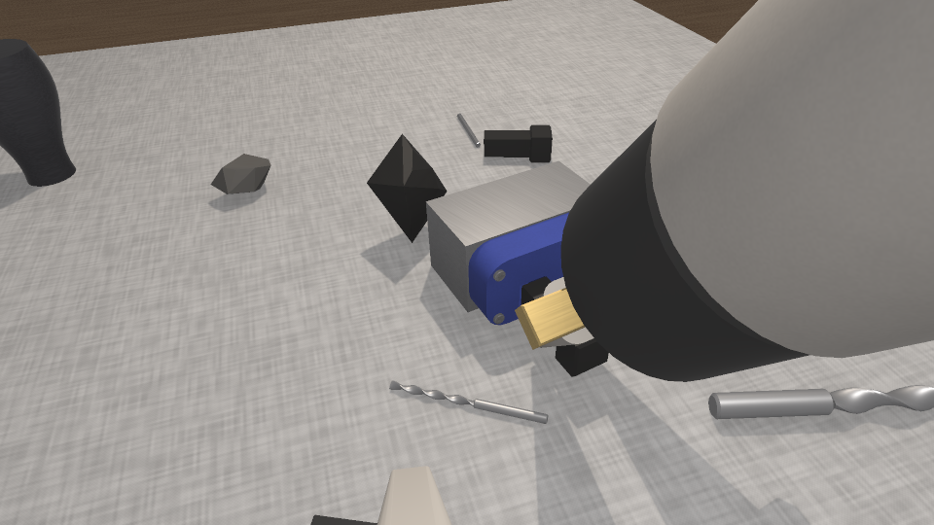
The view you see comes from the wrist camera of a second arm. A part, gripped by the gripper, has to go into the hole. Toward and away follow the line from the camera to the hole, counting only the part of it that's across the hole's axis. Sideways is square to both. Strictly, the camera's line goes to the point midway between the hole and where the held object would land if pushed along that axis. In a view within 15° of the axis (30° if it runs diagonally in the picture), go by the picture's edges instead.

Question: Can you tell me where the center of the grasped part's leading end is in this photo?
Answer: [533, 291]
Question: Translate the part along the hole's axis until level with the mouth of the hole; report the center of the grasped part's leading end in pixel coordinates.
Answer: [531, 290]
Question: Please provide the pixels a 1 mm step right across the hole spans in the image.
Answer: 2.4
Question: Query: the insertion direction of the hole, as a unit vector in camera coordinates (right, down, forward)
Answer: [-0.47, -0.55, 0.69]
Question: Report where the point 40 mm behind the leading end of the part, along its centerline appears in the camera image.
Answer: [593, 355]
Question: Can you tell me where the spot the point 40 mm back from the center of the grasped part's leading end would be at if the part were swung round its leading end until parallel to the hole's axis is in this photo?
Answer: [593, 355]
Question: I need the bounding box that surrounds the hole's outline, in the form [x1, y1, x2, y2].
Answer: [519, 276, 544, 307]
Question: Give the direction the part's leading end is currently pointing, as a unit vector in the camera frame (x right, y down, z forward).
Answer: [-0.47, -0.55, 0.69]
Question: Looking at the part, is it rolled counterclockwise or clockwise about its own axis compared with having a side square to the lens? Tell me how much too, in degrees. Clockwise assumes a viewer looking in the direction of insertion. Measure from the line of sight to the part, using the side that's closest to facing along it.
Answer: clockwise, 33.0°
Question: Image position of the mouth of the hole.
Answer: [531, 291]
